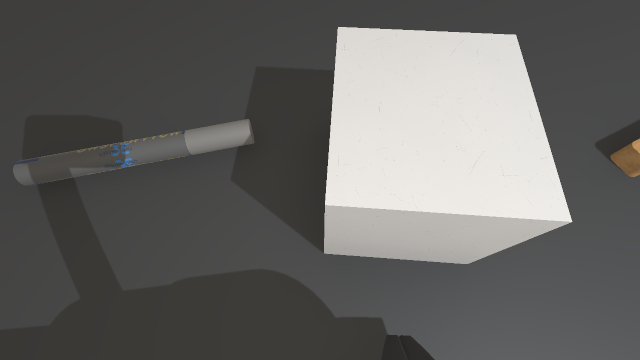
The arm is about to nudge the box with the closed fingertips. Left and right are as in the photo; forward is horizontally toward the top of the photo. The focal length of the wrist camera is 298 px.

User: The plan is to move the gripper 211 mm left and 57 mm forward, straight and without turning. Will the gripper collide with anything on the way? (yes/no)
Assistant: no

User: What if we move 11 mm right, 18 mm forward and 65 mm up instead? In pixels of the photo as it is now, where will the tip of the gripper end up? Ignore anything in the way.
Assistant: [476, 291]

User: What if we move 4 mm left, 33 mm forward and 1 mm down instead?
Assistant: [381, 272]

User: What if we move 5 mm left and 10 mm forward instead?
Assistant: [384, 322]

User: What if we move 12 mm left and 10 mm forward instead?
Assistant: [370, 321]

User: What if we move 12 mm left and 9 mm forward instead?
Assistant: [371, 324]

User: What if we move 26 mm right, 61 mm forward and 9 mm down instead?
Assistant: [426, 225]
